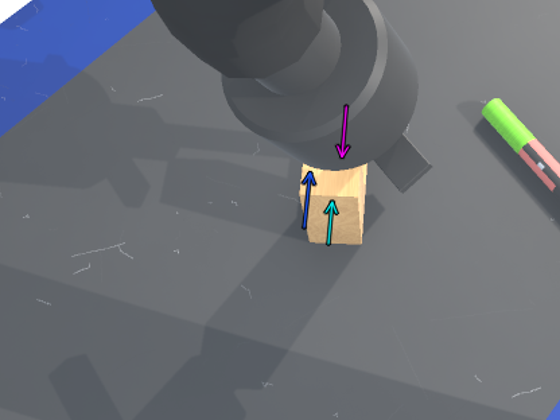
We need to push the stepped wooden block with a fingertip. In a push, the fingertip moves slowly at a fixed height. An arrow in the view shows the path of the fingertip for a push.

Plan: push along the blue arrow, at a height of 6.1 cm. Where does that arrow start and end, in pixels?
From (304, 227) to (310, 172)

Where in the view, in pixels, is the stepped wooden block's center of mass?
(336, 189)

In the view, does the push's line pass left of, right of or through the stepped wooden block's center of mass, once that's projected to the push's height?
Left of it

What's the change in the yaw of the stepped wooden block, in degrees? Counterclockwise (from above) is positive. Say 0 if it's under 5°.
-28
